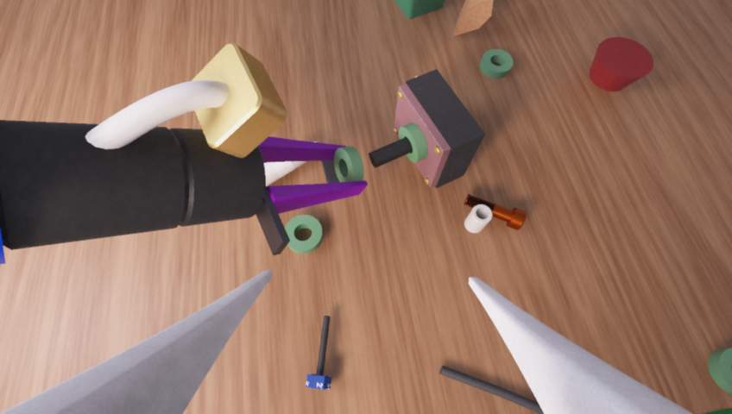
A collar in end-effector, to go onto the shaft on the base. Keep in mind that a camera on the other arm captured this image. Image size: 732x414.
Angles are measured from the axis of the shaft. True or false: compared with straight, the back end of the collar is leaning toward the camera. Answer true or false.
true
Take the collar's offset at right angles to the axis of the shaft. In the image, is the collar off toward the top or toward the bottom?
Top
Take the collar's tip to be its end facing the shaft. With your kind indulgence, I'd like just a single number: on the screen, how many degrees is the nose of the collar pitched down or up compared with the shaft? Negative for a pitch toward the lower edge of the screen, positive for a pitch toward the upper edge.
-10°
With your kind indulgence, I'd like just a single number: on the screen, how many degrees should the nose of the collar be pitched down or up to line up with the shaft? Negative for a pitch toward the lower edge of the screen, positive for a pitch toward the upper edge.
+10°
